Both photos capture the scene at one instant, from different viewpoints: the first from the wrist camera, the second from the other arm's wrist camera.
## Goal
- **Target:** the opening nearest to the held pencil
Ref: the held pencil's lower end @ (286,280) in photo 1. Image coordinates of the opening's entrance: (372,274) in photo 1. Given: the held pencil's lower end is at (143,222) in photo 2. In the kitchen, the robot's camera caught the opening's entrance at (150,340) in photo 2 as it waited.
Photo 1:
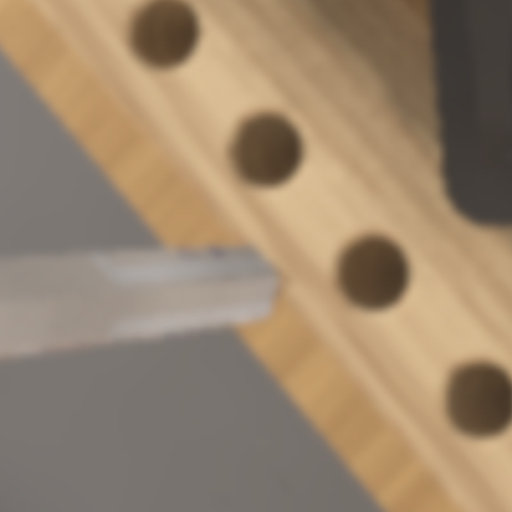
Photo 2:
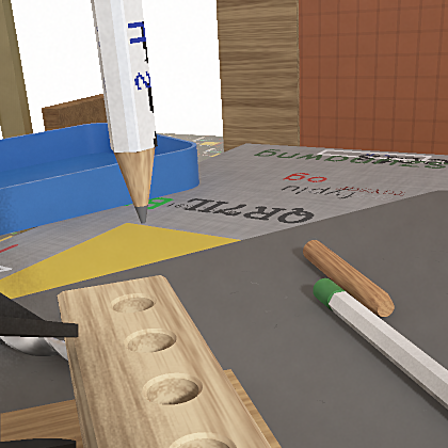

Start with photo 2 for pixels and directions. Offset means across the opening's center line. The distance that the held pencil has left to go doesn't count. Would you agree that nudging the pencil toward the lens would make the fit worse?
Yes

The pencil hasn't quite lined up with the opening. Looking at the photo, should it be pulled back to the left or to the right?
It should be pulled back to the left.

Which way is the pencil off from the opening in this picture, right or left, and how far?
Right, 1.2 mm
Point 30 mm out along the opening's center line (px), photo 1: (285,282)
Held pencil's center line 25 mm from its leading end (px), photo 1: (203,288)
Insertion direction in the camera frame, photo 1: [0.51, 0.02, 0.86]
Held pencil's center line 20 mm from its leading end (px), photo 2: (130,114)
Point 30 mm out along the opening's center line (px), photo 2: (134,198)
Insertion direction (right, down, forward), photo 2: [0.08, 0.90, 0.43]
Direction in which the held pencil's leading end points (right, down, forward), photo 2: [0.10, 0.90, 0.42]
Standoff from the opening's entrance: 25.5 mm
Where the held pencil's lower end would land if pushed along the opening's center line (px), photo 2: (156,341)
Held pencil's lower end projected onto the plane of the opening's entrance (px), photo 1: (360,272)
